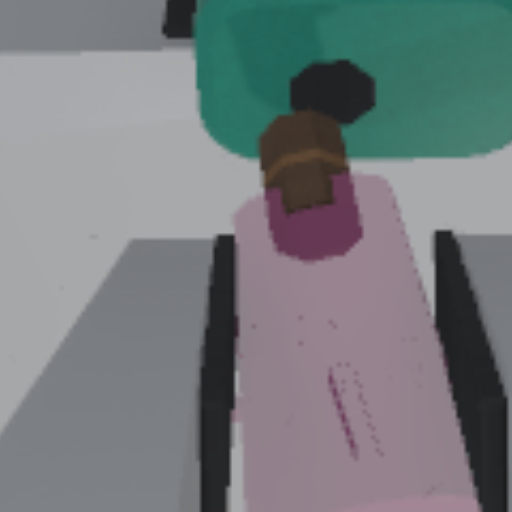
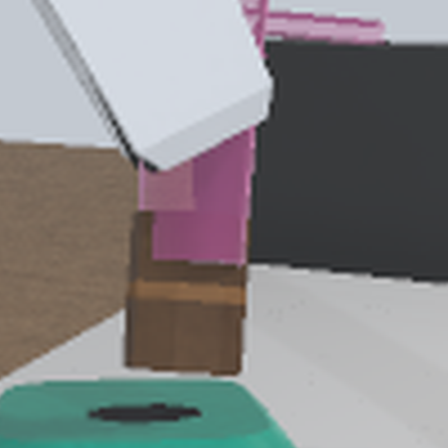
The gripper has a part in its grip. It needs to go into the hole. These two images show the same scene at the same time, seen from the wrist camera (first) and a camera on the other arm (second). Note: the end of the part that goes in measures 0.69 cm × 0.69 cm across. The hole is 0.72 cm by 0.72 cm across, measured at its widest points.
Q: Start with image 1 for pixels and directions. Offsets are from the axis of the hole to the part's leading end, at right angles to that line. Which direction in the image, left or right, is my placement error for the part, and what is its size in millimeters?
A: Left, 2.8 mm
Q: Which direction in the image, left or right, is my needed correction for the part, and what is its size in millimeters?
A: Right, 2.8 mm
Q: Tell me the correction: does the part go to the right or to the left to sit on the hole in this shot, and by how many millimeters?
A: To the right, 2.8 millimeters
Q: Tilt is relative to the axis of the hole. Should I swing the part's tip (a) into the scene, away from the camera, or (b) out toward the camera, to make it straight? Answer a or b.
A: a
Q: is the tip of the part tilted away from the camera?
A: no
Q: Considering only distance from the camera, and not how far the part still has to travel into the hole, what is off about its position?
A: It is too far from the camera
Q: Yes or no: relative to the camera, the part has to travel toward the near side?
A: Yes
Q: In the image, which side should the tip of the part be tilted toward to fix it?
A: Right
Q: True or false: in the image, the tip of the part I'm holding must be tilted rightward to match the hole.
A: True
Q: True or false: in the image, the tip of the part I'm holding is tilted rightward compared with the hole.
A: False
